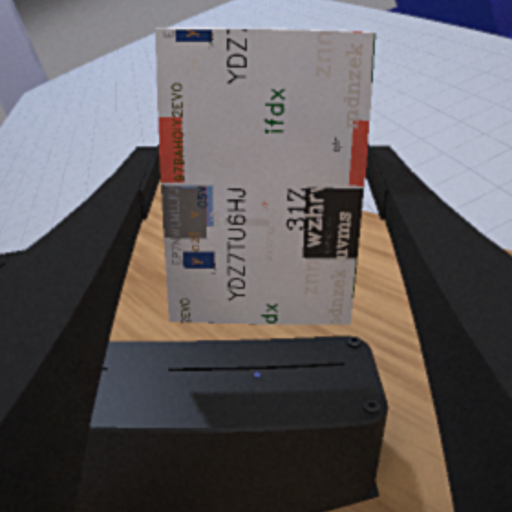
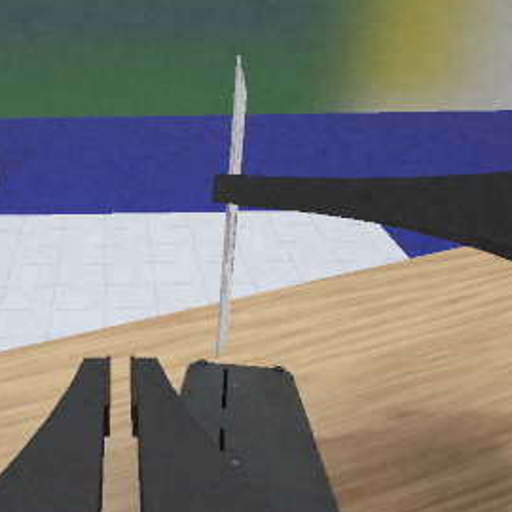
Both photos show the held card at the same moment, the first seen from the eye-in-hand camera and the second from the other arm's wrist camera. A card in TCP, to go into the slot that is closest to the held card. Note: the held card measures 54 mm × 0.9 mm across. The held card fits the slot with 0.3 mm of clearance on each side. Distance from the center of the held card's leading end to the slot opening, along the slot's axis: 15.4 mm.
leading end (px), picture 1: [260, 323]
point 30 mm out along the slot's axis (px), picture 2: [233, 302]
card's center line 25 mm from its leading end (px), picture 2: [227, 270]
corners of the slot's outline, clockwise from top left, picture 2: [224, 369], [228, 369], [226, 408], [221, 407]
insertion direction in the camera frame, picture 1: [0.01, 0.92, 0.39]
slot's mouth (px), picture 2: [225, 386]
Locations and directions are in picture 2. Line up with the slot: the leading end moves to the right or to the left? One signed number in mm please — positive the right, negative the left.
+2.4
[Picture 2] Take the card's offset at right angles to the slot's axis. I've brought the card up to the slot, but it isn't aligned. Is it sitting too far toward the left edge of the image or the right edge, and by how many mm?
The left edge, 2.4 mm
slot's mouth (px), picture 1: [256, 368]
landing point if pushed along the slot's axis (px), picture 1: [260, 363]
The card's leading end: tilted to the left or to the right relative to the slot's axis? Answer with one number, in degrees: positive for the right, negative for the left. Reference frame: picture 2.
+1
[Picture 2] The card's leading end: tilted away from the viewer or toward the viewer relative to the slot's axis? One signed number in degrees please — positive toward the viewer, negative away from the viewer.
+1
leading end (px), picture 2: [222, 342]
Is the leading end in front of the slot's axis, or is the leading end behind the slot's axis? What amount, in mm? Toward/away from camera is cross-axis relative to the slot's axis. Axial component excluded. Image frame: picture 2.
1.2 mm behind
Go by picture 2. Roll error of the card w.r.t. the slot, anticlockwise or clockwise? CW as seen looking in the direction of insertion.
clockwise
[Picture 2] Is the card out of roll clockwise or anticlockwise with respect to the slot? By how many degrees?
3 degrees clockwise
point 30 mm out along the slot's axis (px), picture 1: [255, 287]
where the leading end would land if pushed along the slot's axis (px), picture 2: [218, 385]
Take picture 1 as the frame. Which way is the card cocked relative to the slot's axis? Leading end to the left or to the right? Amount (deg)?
1 degree left
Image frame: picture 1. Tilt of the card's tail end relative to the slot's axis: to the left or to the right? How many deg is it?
1 degree right
